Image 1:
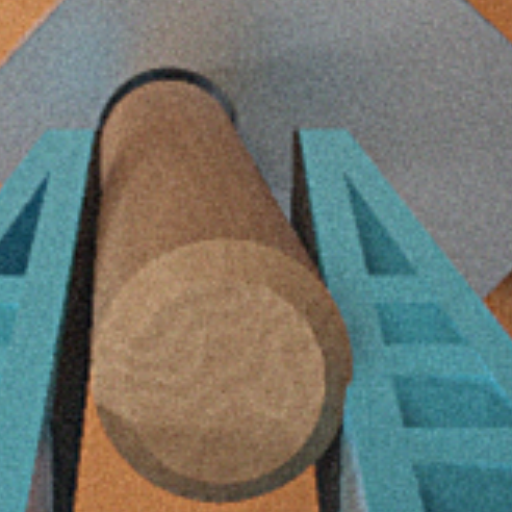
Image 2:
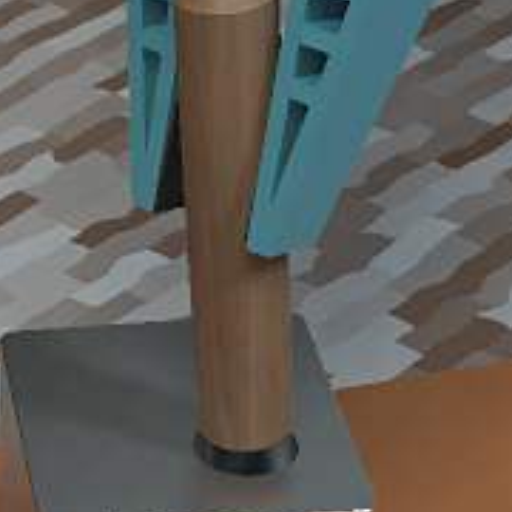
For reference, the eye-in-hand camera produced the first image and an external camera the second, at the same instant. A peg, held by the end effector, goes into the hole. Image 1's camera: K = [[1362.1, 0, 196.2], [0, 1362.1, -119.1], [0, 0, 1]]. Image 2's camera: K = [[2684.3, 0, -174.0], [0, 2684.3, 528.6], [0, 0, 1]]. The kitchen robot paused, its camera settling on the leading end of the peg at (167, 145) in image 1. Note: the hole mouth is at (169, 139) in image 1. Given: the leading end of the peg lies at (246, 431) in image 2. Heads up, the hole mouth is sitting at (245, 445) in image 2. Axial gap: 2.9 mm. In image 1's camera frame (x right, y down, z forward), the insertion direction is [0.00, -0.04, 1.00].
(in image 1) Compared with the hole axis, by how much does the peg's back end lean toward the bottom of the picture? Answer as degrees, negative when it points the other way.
-4

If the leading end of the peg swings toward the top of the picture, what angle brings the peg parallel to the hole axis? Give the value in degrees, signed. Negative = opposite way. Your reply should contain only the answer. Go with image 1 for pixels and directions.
4

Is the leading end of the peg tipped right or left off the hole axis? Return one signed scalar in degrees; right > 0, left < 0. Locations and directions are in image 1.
-4

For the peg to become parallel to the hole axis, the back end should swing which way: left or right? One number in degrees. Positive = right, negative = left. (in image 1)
-4

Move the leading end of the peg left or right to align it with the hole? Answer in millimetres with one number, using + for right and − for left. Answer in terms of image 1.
0.1

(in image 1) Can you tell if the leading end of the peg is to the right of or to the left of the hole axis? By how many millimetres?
0.1 mm left

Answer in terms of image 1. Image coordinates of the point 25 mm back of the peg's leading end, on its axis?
(178, 187)

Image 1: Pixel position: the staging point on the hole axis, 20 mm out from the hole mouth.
(165, 181)

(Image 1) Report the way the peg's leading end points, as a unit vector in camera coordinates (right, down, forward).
[-0.06, 0.02, 1.00]

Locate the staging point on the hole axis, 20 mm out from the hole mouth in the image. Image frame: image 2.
(251, 344)

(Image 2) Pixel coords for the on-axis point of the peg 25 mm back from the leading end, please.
(240, 304)

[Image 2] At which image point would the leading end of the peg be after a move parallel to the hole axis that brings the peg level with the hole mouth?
(246, 445)

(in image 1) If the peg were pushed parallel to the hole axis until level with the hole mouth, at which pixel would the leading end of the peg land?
(168, 139)
